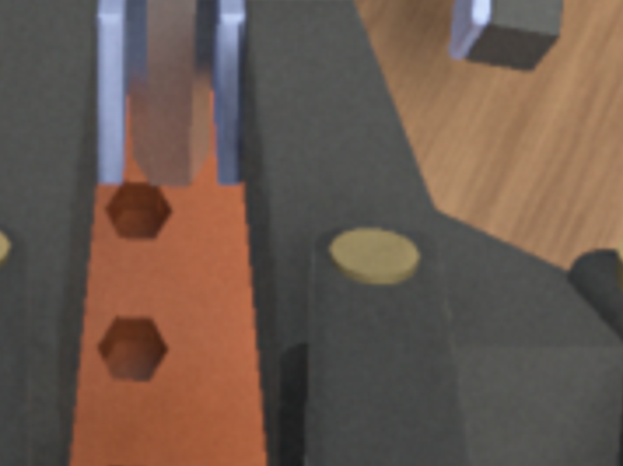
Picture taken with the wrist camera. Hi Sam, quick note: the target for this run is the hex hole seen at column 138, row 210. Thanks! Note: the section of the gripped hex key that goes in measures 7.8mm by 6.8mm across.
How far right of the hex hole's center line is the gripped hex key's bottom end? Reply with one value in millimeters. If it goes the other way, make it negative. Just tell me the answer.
3.6

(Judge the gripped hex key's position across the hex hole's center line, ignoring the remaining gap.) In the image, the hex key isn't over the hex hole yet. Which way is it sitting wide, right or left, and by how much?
Right, 3.6 mm

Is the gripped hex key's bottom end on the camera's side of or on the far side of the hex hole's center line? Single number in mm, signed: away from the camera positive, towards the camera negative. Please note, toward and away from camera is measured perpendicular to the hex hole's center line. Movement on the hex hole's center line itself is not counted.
-10.5

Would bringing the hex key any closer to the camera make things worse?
Yes

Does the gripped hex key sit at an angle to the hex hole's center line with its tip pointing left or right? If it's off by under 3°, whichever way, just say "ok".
ok
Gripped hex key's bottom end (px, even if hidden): (170, 156)
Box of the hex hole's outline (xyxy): [105, 181, 171, 239]
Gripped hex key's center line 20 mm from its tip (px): (170, 65)
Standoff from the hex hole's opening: 40.4 mm
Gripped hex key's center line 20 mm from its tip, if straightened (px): (170, 65)
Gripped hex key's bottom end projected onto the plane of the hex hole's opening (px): (169, 293)
